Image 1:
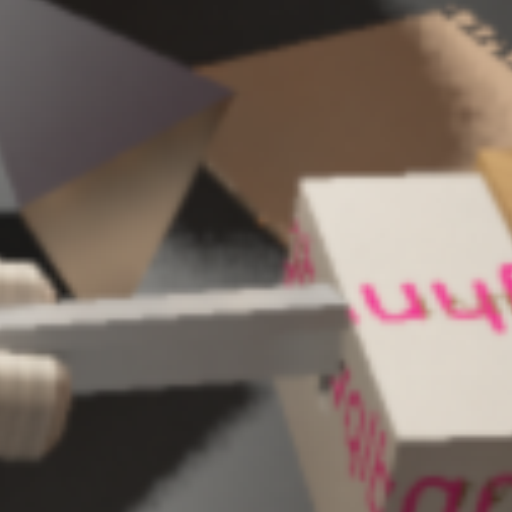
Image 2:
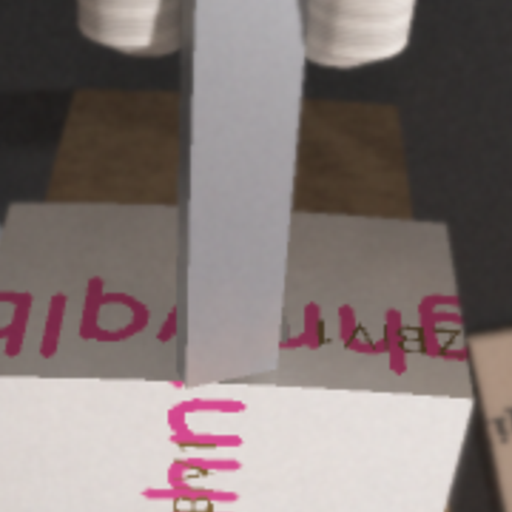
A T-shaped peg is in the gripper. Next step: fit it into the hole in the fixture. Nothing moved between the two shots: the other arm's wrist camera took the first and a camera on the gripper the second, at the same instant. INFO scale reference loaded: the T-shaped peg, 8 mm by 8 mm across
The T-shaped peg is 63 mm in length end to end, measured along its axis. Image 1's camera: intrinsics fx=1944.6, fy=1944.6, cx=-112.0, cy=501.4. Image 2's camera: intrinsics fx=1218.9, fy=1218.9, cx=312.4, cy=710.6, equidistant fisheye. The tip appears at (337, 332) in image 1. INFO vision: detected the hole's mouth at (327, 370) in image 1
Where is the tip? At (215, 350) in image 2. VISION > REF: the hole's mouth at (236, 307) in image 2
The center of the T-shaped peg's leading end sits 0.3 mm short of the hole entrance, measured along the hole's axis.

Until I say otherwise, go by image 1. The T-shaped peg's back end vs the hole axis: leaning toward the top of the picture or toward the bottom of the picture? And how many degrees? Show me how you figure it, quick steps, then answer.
Tip at (337, 332)
30 mm back along its center line: (43, 352)
If it were straight, that would be at (43, 343)
The difference has a component of 9.8 px toward the bottom of the picture
At about 9.92 px/mm, that's 9.8 / 9.92 = 1.0 mm
Its back end leans asin(1.0 / 30) = 2° that way, so its tip points toward the top of the picture
So: 2° down
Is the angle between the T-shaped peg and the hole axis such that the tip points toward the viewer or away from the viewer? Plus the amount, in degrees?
1° toward
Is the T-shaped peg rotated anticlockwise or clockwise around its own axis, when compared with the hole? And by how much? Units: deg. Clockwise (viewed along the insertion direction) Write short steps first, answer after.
Across its tip, its midline runs from (337, 369) to (338, 293)
Matched to the hole, that would run from (333, 362) to (342, 300)
So it's rolled about 23° anticlockwise
So: 23° anticlockwise
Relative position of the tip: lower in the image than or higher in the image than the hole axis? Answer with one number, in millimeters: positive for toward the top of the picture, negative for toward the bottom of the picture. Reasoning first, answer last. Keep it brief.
Tip at (337, 332), hole at (327, 370)
Gap along the axis ≈ 0.3 mm
Pushed straight in, it lands at (340, 331)
Its miss has a component of 38.4 px toward the top of the picture
Scale that way ≈ 9.73 px/mm
Offset = 38.4 / 9.73 = 3.9 mm
So: 3.9
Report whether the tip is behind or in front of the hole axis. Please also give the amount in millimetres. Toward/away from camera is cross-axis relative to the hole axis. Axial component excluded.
5.3 mm in front
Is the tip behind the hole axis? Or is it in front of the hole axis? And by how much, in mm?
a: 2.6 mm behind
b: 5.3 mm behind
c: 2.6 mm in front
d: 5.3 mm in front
d
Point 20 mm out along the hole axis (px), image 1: (137, 378)
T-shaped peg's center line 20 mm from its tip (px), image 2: (223, 146)
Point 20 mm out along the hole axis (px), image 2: (249, 113)
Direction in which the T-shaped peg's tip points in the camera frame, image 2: [-0.08, 0.56, 0.82]
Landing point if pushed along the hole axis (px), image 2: (215, 352)
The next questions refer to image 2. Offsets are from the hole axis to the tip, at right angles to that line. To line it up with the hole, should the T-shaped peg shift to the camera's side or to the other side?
the other side
